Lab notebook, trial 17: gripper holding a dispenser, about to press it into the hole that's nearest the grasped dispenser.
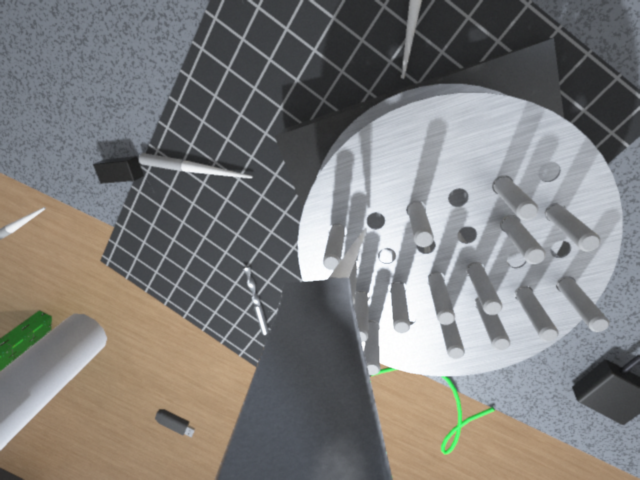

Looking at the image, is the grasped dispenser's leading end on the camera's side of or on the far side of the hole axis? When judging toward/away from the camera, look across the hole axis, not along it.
Far side
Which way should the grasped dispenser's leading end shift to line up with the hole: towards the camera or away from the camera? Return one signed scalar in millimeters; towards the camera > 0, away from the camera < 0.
0.9
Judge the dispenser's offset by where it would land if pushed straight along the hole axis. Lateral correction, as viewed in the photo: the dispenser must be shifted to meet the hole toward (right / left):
Right
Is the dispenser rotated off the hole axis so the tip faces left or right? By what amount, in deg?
Right, 12 degrees
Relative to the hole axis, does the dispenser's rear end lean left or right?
Left
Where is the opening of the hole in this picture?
(375, 221)
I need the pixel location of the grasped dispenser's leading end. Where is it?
(366, 228)
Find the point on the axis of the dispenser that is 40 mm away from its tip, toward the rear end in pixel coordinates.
(344, 267)
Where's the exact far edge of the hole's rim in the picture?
(375, 229)
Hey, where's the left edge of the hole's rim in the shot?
(366, 221)
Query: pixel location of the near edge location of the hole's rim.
(375, 212)
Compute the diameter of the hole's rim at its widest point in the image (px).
19 px
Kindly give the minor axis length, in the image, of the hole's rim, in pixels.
18 px
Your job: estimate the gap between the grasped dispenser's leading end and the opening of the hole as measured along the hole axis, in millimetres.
8.2 mm
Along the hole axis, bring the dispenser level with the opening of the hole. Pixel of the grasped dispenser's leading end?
(366, 222)
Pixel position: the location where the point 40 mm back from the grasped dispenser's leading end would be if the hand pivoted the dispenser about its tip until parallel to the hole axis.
(364, 266)
